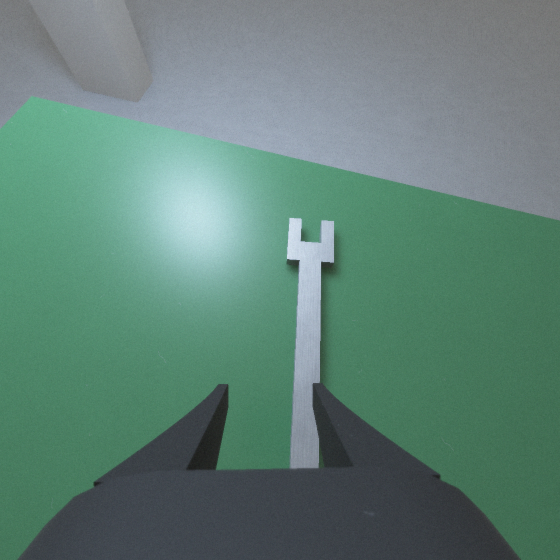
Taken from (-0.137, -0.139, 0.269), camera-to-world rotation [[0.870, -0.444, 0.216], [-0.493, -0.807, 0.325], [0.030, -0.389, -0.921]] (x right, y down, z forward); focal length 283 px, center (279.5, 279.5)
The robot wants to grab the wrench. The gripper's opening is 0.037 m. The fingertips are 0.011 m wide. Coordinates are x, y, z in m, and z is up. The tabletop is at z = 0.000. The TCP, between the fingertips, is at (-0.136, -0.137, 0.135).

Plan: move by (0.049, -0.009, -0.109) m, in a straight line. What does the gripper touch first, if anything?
Nothing

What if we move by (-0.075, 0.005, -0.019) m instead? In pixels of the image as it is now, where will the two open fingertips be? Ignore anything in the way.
(78, 473) and (161, 471)

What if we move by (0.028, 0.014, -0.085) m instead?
(269, 359) and (318, 359)
